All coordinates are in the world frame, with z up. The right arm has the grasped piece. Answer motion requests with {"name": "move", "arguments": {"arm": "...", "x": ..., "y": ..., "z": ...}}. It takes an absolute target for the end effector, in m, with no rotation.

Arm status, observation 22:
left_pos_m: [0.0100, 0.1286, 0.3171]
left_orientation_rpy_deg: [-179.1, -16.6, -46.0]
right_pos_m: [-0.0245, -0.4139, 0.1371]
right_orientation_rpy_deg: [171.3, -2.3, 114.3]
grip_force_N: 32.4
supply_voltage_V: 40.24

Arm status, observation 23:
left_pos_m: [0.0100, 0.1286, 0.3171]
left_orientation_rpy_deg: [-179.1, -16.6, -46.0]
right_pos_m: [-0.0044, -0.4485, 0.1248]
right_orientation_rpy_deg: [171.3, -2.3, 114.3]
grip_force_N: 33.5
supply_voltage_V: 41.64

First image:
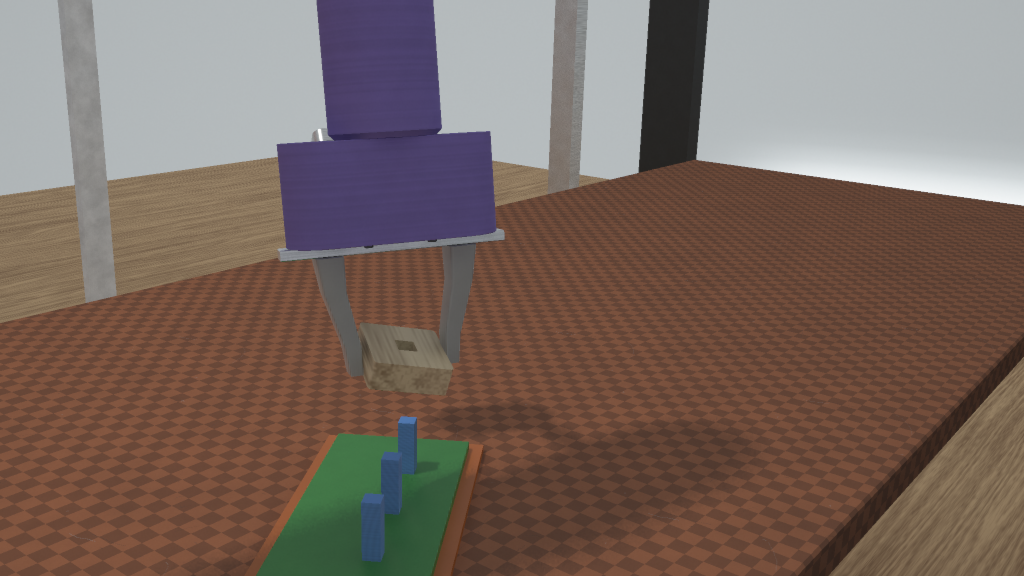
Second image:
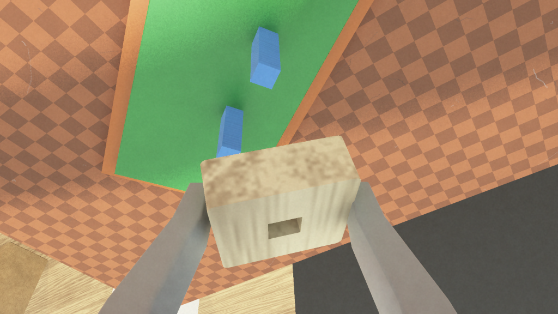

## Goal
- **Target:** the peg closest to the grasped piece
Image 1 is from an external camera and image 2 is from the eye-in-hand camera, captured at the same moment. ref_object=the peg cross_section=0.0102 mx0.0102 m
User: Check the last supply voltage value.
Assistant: 41.64 V
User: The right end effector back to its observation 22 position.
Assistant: {"name": "move", "arguments": {"arm": "right", "x": -0.0245, "y": -0.4139, "z": 0.1371}}
